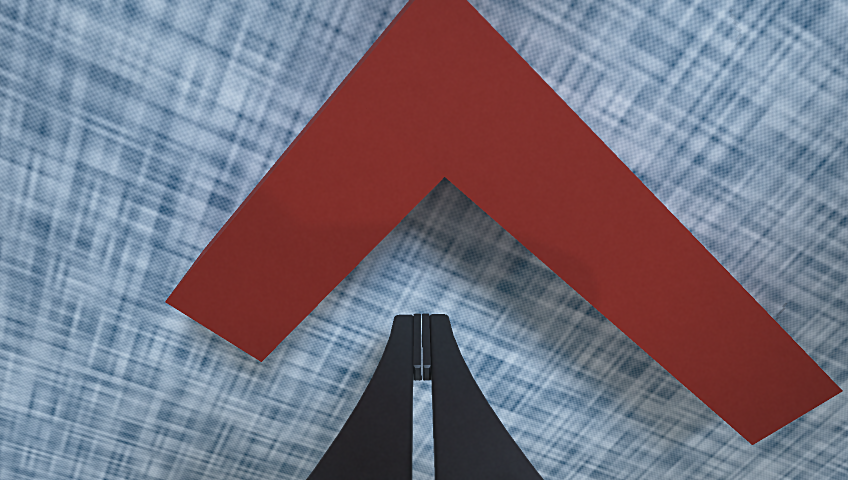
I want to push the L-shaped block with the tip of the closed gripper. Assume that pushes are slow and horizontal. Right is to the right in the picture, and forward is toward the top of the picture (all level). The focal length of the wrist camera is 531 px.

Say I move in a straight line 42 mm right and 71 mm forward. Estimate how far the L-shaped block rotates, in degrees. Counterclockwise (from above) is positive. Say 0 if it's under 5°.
-21

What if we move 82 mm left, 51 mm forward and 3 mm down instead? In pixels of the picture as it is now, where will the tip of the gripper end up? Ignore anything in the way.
[28, 114]

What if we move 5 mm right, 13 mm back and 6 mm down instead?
[441, 346]
